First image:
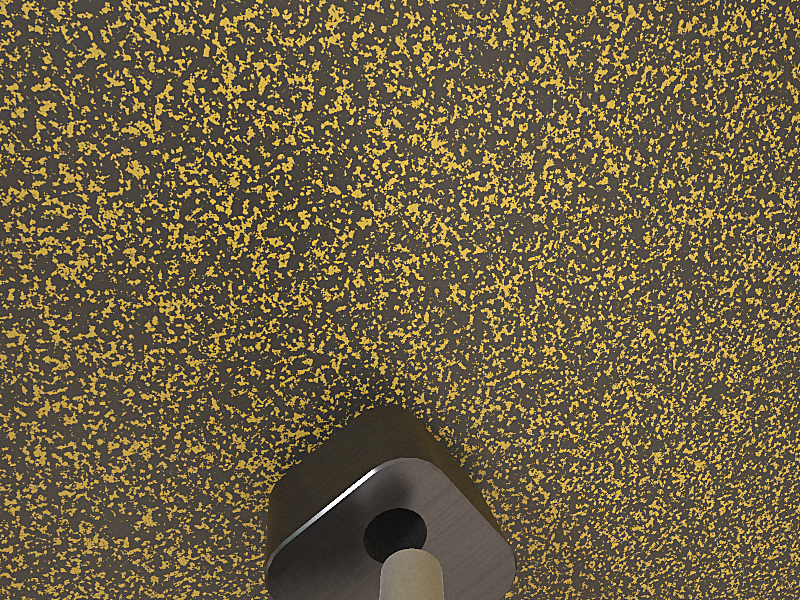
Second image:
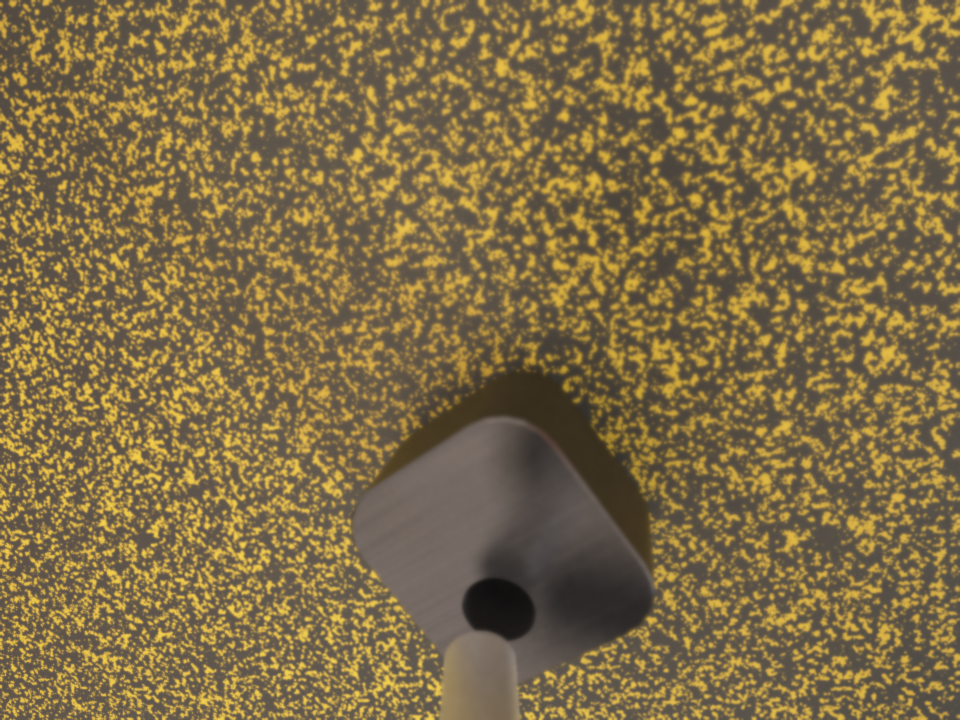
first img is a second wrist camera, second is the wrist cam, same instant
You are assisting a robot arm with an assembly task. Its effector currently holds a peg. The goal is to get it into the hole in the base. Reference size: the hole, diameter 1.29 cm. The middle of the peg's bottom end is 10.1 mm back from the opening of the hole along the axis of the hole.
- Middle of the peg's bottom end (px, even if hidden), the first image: [411, 568]
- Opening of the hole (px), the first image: [395, 536]
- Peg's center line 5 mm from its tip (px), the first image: [411, 588]
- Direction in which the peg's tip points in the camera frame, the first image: [0.00, -0.29, 0.96]
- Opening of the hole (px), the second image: [498, 610]
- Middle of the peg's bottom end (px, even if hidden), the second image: [479, 653]
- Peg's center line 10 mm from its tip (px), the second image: [479, 703]
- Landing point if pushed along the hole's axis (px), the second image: [491, 612]
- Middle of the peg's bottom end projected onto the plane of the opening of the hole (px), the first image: [401, 532]
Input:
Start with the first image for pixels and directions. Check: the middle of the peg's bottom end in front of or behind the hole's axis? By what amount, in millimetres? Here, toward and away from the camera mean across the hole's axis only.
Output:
0 mm
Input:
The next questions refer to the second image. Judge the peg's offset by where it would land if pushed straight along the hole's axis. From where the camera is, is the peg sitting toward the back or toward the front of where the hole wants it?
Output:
back
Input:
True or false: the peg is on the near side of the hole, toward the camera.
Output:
False
